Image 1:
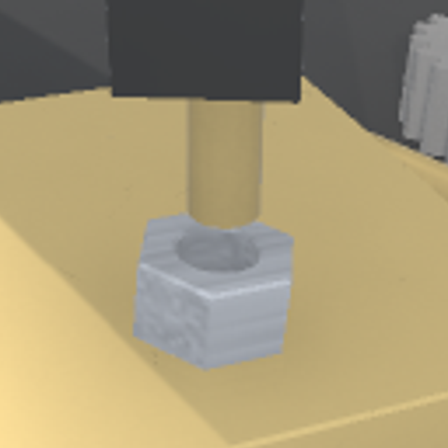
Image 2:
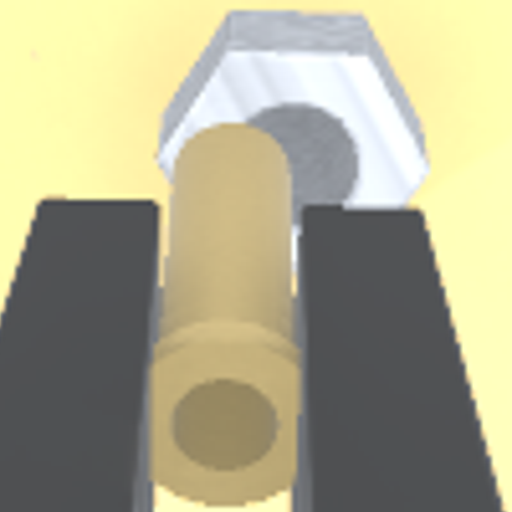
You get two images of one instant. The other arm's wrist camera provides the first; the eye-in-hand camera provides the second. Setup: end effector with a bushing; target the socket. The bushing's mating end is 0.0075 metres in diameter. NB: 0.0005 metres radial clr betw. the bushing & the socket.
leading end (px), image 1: x=224, y=209
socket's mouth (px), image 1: x=217, y=248
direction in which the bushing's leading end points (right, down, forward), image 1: [0.06, 0.77, 0.64]
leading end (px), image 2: x=231, y=176
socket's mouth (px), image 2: x=293, y=168
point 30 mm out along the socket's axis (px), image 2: x=299, y=384
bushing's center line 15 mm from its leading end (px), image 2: x=228, y=292
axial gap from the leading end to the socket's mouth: 2 mm
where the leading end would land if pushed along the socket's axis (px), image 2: x=231, y=163
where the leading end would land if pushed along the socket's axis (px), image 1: x=222, y=228
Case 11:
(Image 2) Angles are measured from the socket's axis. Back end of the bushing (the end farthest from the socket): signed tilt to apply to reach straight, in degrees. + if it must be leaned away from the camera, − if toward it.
-4.4°
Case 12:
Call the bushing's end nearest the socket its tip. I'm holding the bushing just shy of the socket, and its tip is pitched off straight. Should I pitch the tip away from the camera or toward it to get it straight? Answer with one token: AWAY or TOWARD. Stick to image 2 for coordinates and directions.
AWAY
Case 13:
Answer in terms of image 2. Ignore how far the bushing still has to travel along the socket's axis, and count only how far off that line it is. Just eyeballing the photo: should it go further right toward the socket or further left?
It should go further right.
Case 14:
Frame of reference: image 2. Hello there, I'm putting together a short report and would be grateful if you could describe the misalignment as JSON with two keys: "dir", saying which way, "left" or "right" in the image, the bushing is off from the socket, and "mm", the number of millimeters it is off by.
{"dir": "left", "mm": 4}
